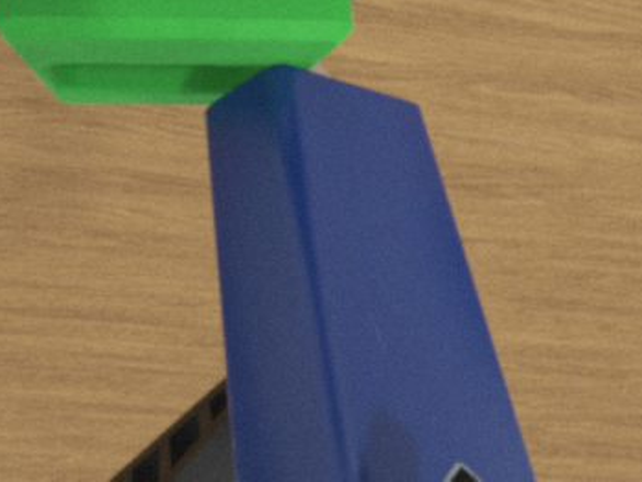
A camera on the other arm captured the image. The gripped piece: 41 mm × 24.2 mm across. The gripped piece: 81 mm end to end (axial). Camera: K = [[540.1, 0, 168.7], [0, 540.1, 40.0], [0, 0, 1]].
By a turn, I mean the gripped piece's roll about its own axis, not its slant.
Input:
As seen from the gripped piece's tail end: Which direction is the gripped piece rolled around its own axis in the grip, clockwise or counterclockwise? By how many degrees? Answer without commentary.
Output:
Clockwise, 30.8 degrees
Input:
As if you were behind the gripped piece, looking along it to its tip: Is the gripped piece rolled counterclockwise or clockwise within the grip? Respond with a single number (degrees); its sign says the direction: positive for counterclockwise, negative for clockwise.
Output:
-30.8
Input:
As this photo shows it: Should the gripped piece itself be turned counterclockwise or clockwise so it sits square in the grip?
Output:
Counterclockwise
